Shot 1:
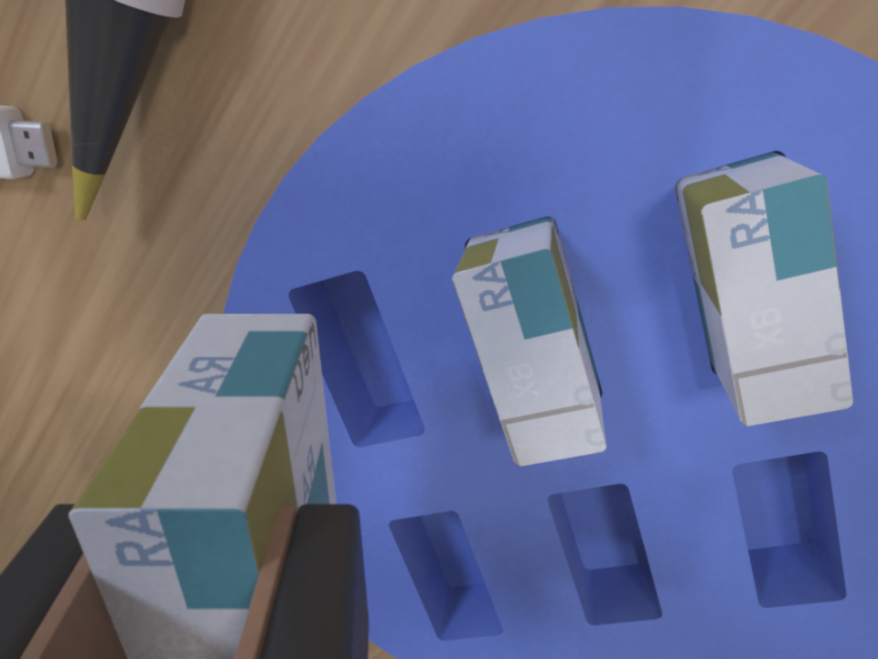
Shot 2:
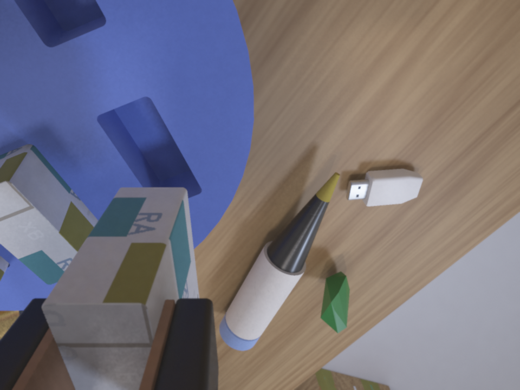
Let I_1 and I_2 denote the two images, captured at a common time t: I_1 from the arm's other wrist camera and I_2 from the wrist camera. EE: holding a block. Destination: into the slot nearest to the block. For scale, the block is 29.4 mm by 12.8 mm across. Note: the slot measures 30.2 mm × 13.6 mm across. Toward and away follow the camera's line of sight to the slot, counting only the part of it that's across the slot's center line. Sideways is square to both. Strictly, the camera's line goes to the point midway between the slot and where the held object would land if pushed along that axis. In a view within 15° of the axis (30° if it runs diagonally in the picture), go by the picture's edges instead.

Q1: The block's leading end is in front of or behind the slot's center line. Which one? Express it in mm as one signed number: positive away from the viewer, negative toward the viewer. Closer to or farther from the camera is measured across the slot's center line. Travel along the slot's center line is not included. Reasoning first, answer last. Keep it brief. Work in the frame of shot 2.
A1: Shot 2: leading end at (162, 249), slot at (154, 158)
Shot 1: leading end at (274, 419), slot at (358, 364)
Let g be the gap along the axis, d the offset away from shot 2's camera, and s the offset to the right in shot 2
s ≈ 3.5 mm
In shot 2 it looks 18.3 mm out along the axis: 0.51 g + 0.86 d - 0.03 s = 18.3
In shot 1 it looks 10.9 mm out along the axis: 0.53 g - 0.8 d + 0.28 s = 10.9
Solving: g = 26.9 mm, d = 5.4 mm
So: 5.4

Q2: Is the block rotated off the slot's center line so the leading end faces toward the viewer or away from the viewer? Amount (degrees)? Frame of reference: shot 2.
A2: away, 4°

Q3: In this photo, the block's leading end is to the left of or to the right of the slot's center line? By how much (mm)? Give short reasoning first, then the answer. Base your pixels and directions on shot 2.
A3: Leading end at (162, 249), slot at (154, 158)
Gap along the axis ≈ 27.1 mm
Pushed straight in, it lands at (166, 176)
Its miss has a component of 14.0 px to the right
Scale that way ≈ 4.02 px/mm
Offset = 14.0 / 4.02 = 3.5 mm
So: right, 3.5 mm

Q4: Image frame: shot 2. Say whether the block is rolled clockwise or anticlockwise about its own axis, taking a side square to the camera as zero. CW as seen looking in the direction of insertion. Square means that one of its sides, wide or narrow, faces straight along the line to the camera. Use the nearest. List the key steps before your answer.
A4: Across its leading end, its midline runs from (131, 249) to (193, 249)
Square to the camera, that would run from (132, 240) to (192, 258)
So it's rolled about 22° anticlockwise
So: anticlockwise

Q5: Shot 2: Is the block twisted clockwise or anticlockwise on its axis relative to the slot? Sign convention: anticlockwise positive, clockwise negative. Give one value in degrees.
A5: -19

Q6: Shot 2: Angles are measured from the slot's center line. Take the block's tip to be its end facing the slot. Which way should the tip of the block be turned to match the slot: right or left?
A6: Left
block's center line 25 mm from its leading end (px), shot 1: (210, 599)
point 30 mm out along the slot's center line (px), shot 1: (287, 476)
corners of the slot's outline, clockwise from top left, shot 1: (285, 290), (363, 268), (427, 434), (354, 448)
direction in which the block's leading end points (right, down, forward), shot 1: [0.00, -0.50, 0.86]
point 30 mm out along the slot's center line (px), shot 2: (145, 239)
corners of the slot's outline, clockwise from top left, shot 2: (94, 116), (148, 94), (203, 192), (158, 209)
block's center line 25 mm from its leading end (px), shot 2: (124, 356)
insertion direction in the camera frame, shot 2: [-0.17, -0.59, 0.79]
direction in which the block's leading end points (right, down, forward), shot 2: [0.00, -0.50, 0.86]
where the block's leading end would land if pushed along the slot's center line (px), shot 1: (343, 330)
